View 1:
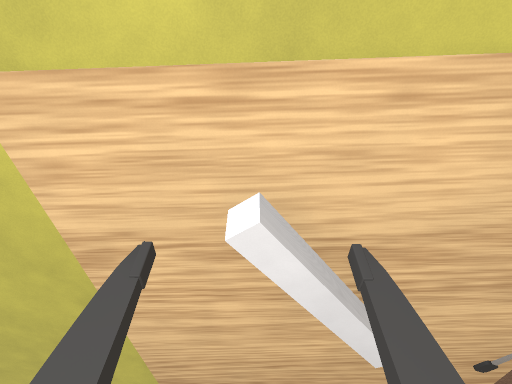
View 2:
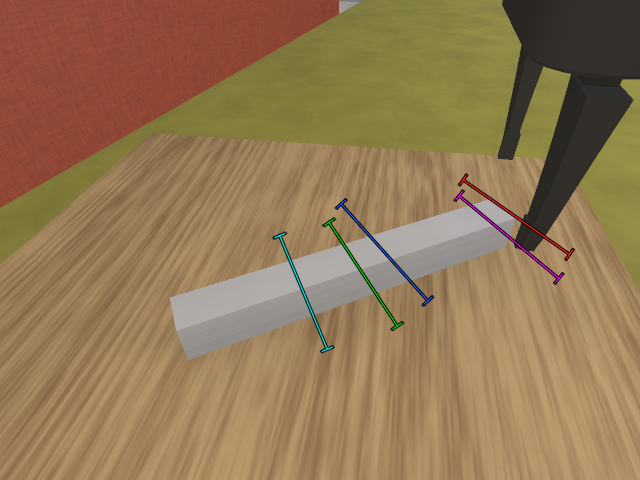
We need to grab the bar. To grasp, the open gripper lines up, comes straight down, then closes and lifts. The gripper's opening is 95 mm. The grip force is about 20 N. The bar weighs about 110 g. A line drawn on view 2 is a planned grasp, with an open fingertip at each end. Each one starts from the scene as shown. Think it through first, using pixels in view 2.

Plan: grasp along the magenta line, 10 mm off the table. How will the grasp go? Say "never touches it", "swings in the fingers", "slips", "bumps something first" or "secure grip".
Open fingertips: (459, 195) and (558, 278)
Way in: clear.
The fingers overlap it by 15 mm from their tips.
Width at the pads: 23 mm
Once gripped, the pads press on it head-on.
Weight: about 110 g
Center of mass: (358, 269), 106 mm horizontally from the middle of where it's gripped
The pads can hold that.
Answer: secure grip

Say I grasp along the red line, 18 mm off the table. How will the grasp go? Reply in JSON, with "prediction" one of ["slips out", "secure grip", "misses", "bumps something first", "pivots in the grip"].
Open fingertips: (463, 179) and (569, 254)
Way in: clear.
Between the pads: nothing. They close 6 mm to the side of it.
Answer: {"prediction": "misses"}

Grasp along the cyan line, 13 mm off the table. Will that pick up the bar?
Open fingertips: (279, 235) and (327, 349)
Way in: clear.
The fingers overlap it by 12 mm from their tips.
Width at the pads: 23 mm
Once gripped, the pads press on it head-on.
Weight: about 110 g
Center of mass: (358, 269), 37 mm horizontally from the middle of where it's gripped
The pads can hold that.
Answer: Yes

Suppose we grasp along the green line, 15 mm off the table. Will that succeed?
Open fingertips: (329, 222) and (397, 326)
Way in: clear.
The fingers overlap it by 10 mm from their tips.
Width at the pads: 23 mm
Once gripped, the pads press on it head-on.
Weight: about 110 g
Center of mass: (358, 269), 0 mm horizontally from the middle of where it's gripped
The pads can hold that.
Answer: Yes.
